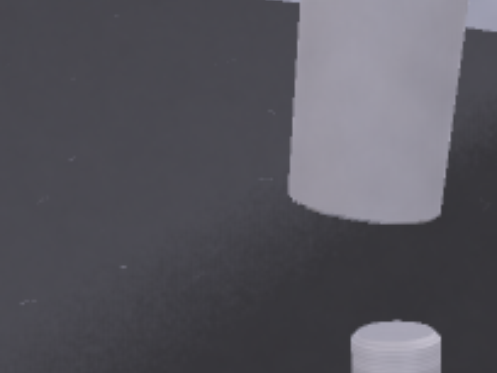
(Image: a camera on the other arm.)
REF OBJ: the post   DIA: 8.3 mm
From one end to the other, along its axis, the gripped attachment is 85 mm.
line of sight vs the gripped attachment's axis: 78°

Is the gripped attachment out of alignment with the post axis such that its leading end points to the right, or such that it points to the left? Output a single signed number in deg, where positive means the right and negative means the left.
-8

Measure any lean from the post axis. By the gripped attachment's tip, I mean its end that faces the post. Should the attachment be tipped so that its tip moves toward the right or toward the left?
Its tip should move toward the right.

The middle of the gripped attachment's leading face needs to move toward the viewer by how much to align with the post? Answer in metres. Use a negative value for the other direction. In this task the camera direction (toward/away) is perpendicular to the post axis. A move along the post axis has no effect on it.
0.0032

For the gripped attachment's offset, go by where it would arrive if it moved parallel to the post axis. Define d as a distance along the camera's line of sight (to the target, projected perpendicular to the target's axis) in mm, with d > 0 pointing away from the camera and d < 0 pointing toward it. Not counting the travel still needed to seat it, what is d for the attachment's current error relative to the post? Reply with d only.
3.2
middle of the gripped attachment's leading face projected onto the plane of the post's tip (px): (368, 322)

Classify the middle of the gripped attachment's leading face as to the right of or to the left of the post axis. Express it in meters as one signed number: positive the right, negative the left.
-0.0025

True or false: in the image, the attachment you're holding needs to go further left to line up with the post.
False
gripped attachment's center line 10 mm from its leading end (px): (376, 84)
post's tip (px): (395, 330)
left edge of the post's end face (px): (357, 331)
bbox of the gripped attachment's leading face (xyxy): [287, 185, 439, 225]
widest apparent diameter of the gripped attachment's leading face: 153 px
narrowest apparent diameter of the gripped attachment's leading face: 34 px

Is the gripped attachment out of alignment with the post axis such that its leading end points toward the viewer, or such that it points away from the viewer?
away

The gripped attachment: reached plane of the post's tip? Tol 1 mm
no
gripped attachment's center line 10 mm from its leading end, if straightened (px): (360, 83)
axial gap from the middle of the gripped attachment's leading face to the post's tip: 0.0107 m
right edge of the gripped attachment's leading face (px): (439, 214)
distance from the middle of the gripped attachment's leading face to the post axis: 0.0040 m
